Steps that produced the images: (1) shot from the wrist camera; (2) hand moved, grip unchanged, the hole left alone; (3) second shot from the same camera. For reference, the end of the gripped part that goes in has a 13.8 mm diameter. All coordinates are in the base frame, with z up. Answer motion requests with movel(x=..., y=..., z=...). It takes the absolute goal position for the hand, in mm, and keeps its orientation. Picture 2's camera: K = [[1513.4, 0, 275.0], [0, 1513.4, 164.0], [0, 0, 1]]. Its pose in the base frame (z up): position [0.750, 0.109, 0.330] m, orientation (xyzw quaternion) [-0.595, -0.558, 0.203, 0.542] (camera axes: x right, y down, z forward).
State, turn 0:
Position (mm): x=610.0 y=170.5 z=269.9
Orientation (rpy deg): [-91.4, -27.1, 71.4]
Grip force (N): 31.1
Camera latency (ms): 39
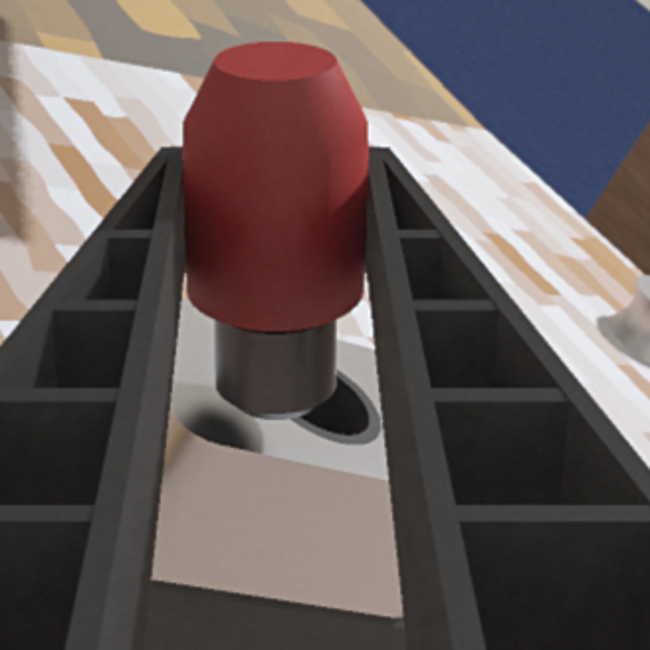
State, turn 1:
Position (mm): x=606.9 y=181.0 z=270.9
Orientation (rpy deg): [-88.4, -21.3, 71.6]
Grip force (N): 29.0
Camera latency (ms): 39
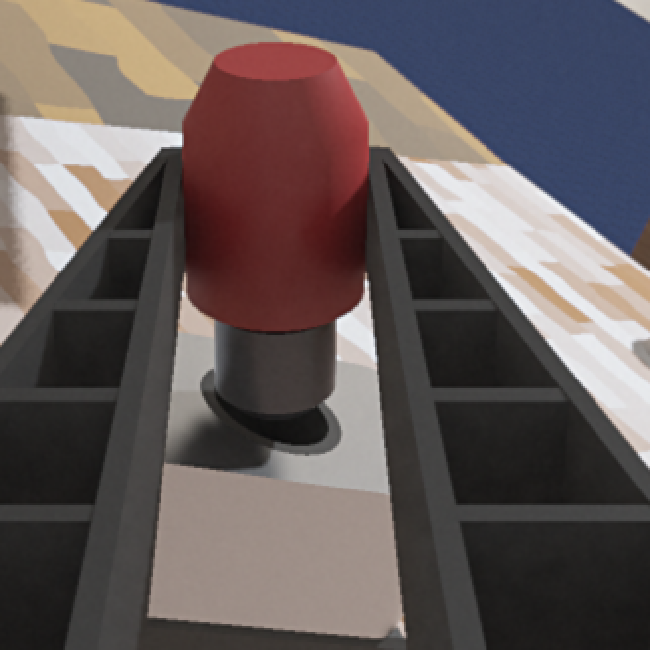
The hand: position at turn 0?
x=610.0 y=170.5 z=269.9
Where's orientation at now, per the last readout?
[-88.4, -21.3, 71.6]
